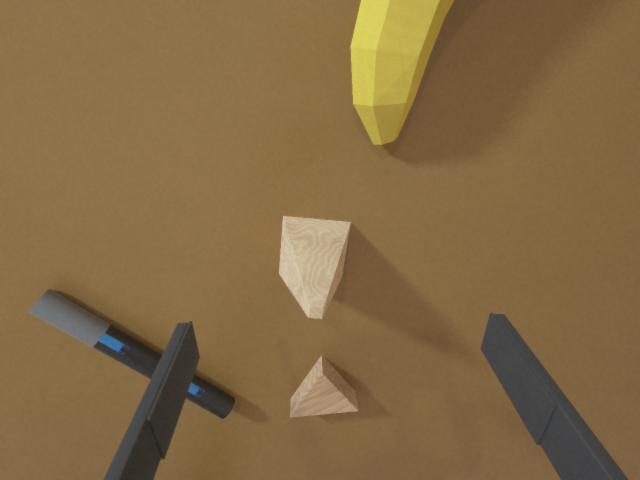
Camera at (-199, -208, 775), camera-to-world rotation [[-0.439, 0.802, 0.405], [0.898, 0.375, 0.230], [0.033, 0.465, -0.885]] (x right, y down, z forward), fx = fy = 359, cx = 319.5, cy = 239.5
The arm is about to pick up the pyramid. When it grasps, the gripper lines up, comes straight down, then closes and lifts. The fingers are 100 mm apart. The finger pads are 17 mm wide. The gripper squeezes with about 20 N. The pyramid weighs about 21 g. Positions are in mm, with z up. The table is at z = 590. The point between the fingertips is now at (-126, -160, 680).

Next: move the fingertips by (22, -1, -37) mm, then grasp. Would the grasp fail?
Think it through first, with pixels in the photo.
Open fingertips: (202, 315) and (418, 309)
Their height above the table: 54 mm
Way in: clear.
The fingers overlap it by 5 mm from their tips.
Width at the pads: 9 mm
Once gripped, the pads press on it about 15° from head-on.
Weight: about 21 g
Center of mass: (314, 264), 0 mm horizontally from the middle of where it's gripped
The pads can hold that.
Answer: No
